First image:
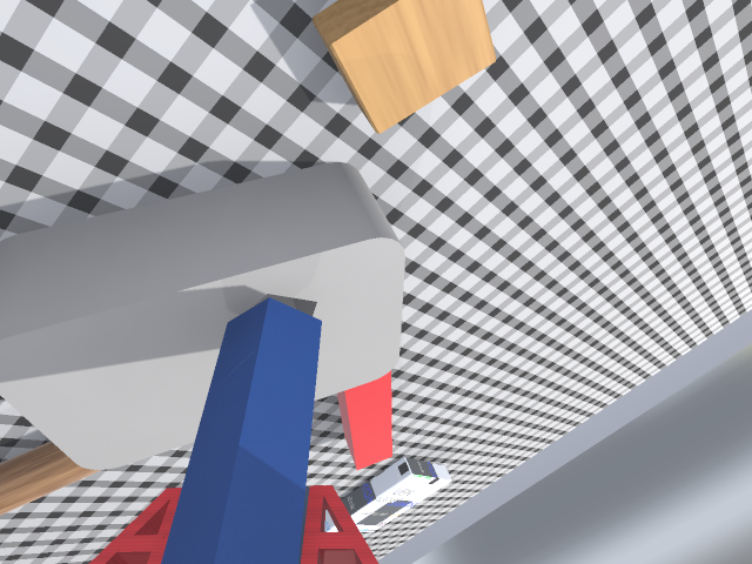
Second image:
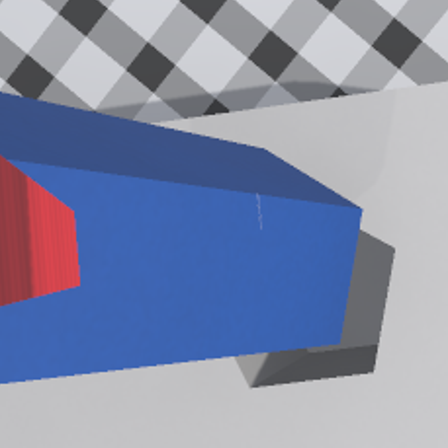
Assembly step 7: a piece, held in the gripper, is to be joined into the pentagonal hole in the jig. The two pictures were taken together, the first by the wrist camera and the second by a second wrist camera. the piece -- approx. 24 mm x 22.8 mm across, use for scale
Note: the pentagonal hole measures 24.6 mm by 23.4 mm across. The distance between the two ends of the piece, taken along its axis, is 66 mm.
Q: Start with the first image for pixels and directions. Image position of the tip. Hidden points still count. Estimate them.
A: (277,328)
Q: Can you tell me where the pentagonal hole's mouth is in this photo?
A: (275,323)
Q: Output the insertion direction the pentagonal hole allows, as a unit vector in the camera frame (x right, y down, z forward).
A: [-0.36, -0.70, 0.62]
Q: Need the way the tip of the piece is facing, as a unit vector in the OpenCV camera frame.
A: [-0.01, -0.67, 0.74]
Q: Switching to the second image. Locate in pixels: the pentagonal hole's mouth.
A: (298,294)
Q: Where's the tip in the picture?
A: (281,259)
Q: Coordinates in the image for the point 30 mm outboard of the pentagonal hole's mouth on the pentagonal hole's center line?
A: (205,324)
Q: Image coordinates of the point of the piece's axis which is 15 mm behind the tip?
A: (185,256)
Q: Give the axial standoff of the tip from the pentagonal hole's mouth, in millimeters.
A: 5.2
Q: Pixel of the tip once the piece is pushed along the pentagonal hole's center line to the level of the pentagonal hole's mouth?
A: (293,257)
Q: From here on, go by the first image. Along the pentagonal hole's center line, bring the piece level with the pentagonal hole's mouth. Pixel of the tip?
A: (272,313)
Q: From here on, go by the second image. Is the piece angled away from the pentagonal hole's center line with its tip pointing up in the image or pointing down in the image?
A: down
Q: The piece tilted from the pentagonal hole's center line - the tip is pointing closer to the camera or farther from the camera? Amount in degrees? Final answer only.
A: 20.0° closer
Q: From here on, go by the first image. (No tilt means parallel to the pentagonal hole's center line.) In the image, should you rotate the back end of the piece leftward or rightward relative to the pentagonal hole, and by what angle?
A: Rightward, 20.3°
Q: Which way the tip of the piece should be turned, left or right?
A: It should be turned to the left.
